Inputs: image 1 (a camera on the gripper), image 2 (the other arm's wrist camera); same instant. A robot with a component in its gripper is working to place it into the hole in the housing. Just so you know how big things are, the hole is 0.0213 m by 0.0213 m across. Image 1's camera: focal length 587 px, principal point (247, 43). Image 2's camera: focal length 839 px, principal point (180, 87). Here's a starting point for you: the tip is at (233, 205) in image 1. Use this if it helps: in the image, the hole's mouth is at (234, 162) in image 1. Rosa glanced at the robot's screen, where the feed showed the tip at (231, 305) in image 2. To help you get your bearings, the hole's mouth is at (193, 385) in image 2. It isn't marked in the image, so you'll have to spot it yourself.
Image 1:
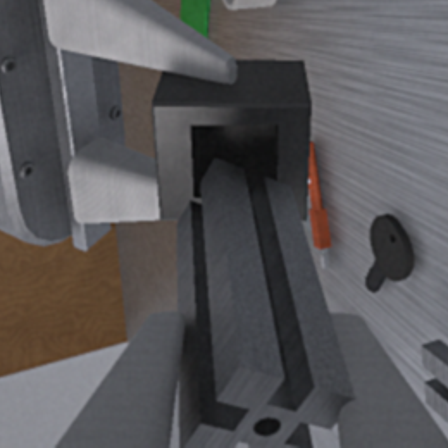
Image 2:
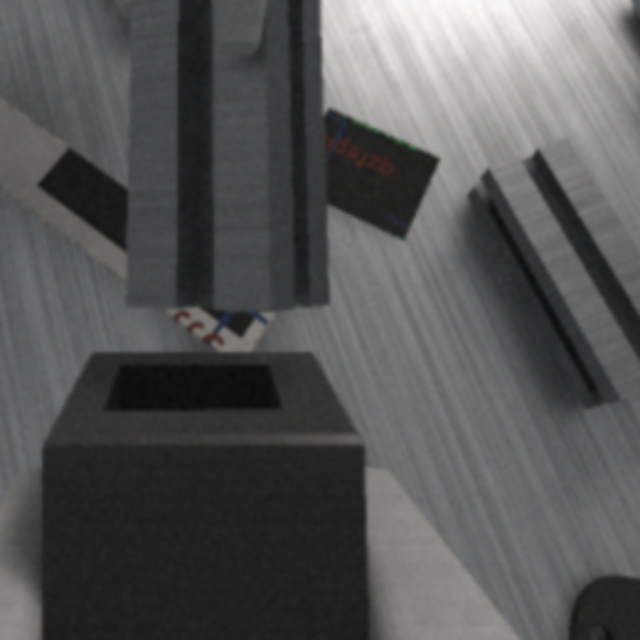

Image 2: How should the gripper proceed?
Swing the component's rear end 8° towards the camera, pivoting on its tip. Turn it 28° counterclockwise, as seen from its rear end. Move the component 5.1 mm left. Then slide it straight in.
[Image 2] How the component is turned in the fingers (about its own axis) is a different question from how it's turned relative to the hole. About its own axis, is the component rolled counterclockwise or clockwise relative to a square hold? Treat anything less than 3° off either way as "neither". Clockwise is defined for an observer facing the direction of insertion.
clockwise
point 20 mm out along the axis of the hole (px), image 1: (231, 214)
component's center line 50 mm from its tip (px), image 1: (264, 408)
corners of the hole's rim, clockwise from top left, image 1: (190, 124), (278, 125), (277, 198), (193, 197)
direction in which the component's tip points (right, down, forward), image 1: [-0.12, -0.39, 0.92]
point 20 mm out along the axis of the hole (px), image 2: (192, 230)
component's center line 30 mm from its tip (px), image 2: (229, 82)
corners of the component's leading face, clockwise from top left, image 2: (125, 307), (200, 300), (330, 304), (270, 312)
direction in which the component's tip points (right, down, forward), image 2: [0.00, 0.98, -0.20]
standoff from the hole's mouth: 10.2 mm
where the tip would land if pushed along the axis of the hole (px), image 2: (232, 384)
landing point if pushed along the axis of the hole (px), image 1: (235, 179)
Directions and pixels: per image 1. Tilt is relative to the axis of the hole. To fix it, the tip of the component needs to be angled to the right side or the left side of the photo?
It needs to be angled to the right side.
